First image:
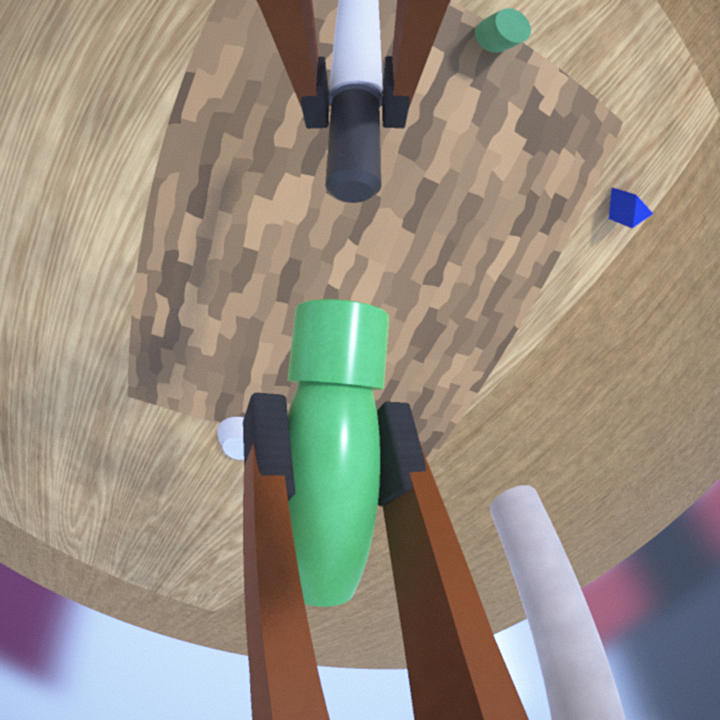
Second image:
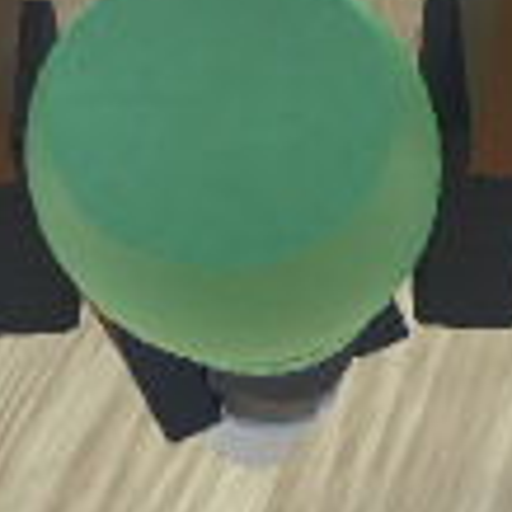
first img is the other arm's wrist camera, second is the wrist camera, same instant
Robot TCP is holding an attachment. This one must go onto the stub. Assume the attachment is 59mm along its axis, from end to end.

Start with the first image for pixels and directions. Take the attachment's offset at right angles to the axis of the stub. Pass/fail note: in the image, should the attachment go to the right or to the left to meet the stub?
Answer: To the right
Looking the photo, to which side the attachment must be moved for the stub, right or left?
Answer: Right
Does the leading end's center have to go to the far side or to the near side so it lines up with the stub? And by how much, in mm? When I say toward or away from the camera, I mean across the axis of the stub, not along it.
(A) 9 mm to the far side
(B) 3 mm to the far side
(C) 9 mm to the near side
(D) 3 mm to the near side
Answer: B
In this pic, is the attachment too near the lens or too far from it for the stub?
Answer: Too near
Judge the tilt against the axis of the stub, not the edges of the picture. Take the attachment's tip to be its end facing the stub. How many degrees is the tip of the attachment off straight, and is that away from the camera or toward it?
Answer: 2°, toward the camera
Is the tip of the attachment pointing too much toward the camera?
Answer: Yes
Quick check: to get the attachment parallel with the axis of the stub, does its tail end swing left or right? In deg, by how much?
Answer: right, 4°
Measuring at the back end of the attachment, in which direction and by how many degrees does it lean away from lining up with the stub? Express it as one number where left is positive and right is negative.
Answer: +4°
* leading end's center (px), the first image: [342, 312]
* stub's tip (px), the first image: [353, 192]
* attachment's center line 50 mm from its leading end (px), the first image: [322, 552]
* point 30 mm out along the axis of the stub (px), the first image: [350, 310]
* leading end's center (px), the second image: [259, 252]
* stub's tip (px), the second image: [284, 329]
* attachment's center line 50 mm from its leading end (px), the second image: [229, 142]
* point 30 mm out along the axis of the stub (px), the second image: [299, 283]
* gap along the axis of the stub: 31 mm
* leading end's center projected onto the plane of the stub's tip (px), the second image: [251, 306]
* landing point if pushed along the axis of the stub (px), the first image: [345, 184]
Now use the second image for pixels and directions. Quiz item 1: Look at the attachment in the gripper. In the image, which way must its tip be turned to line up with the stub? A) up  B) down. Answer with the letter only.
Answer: B
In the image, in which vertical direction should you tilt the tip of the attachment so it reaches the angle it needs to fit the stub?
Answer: Down
